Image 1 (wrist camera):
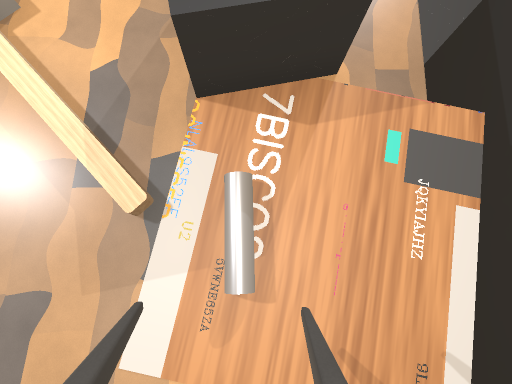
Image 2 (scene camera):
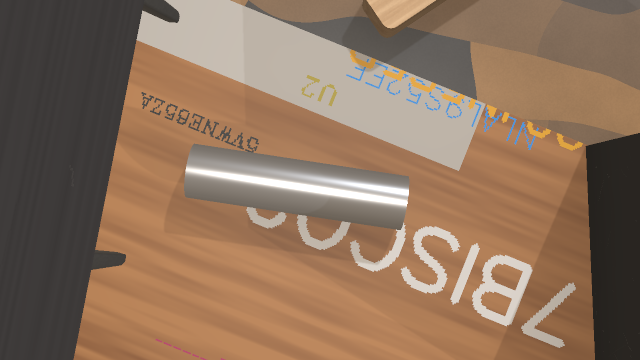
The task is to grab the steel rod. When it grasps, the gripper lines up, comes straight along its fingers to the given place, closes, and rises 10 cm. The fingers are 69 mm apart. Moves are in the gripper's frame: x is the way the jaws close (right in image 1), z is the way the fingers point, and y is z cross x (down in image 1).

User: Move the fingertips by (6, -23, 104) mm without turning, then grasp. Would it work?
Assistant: No
